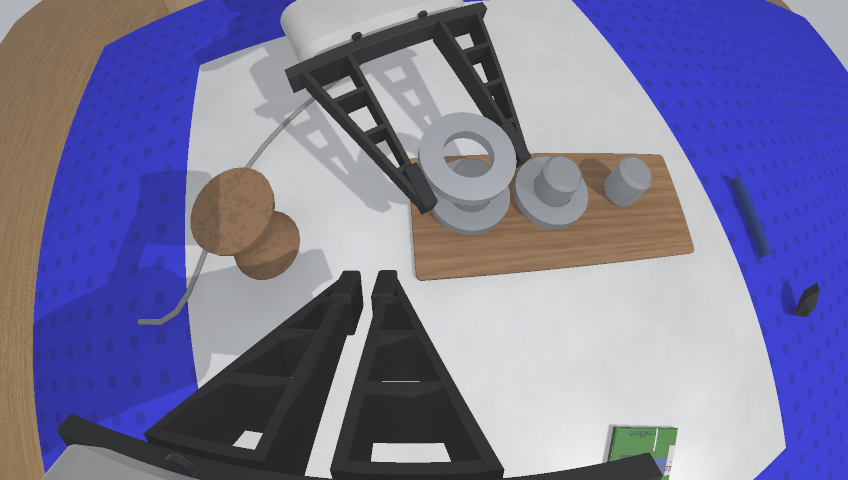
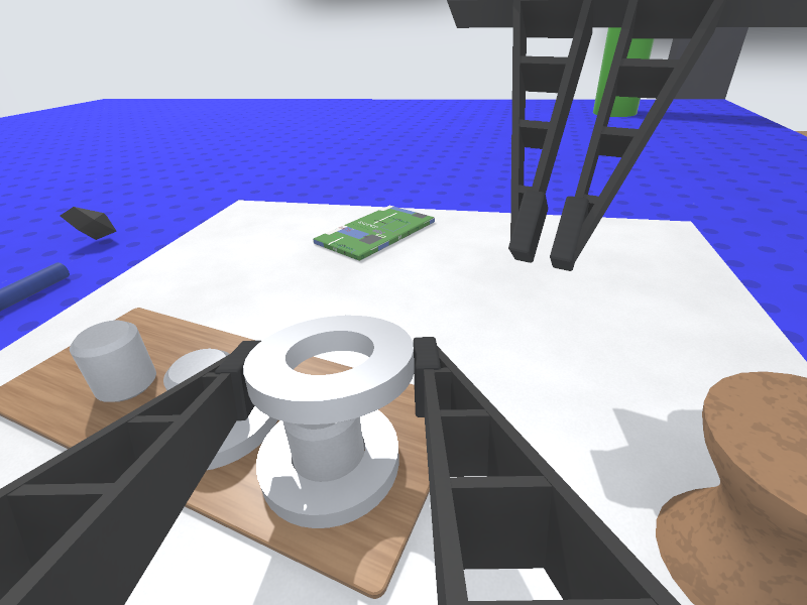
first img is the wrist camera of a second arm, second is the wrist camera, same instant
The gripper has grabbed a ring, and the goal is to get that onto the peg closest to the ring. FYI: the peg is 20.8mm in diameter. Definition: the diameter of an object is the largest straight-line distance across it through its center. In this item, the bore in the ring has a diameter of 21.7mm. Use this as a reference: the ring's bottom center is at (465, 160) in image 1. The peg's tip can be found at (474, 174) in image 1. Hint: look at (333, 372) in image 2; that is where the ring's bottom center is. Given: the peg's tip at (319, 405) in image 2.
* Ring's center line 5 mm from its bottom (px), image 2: (330, 355)
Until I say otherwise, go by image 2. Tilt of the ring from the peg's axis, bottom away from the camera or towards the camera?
Towards
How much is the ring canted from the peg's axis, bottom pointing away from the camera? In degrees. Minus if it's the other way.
-8.9
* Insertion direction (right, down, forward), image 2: [0.04, 0.84, 0.53]
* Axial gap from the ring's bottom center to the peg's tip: 13.3 mm
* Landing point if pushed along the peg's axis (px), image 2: (339, 409)
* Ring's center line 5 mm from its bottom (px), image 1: (468, 155)
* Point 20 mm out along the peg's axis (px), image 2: (308, 347)
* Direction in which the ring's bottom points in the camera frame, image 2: [0.06, 0.92, 0.40]
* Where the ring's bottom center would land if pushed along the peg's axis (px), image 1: (462, 176)
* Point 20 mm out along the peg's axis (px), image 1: (481, 149)
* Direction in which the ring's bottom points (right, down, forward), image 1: [-0.10, 0.24, 0.97]
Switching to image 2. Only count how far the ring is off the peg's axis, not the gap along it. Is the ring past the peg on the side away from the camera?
No
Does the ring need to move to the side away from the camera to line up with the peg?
Yes
